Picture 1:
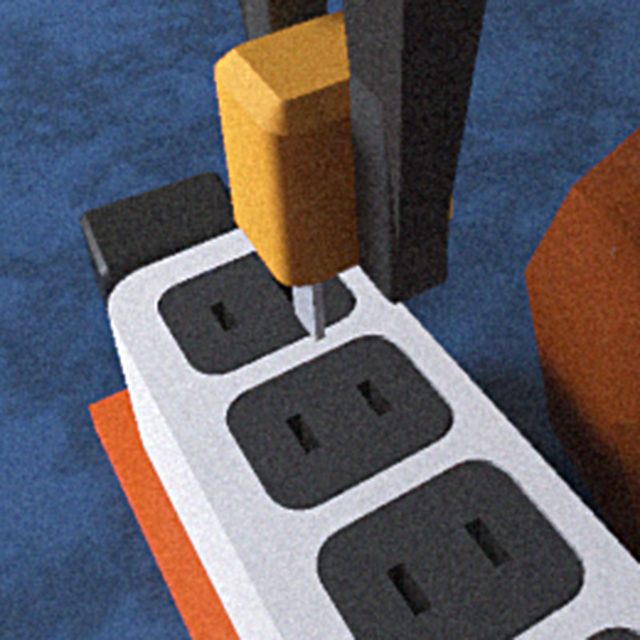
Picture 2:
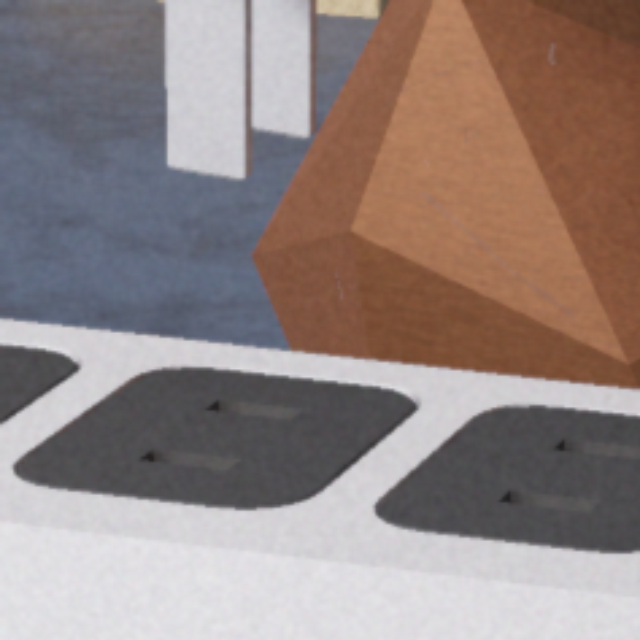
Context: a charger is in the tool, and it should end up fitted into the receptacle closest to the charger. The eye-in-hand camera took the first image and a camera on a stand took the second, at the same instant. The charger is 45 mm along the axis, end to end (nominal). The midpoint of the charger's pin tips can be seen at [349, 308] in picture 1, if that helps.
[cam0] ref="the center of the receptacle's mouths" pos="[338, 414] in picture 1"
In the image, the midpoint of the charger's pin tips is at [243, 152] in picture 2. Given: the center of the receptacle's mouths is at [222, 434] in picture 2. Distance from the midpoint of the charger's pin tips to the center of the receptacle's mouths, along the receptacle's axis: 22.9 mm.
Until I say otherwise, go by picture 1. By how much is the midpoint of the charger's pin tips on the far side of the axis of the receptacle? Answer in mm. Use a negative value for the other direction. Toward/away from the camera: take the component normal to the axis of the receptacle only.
-1.0
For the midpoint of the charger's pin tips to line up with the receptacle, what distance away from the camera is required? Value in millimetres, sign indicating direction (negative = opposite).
1.0
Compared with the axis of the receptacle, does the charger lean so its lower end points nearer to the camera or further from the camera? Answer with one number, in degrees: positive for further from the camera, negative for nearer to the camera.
4
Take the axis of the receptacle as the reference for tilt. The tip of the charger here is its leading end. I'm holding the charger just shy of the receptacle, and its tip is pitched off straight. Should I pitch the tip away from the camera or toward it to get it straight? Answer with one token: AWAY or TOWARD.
TOWARD
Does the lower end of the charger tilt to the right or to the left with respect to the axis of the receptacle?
left
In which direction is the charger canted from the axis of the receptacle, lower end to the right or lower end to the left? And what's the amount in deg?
left, 2 deg
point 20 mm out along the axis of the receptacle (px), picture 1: [327, 321]
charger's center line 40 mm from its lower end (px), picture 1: [335, 82]
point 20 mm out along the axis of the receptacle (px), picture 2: [205, 194]
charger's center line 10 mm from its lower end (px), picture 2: [242, 28]
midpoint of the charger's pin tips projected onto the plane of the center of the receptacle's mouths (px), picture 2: [261, 427]
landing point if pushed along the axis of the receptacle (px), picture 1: [360, 417]
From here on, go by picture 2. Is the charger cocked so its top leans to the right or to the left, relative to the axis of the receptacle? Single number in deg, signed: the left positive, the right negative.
-4
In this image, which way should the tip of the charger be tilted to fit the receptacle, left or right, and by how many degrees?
Right, 4 degrees
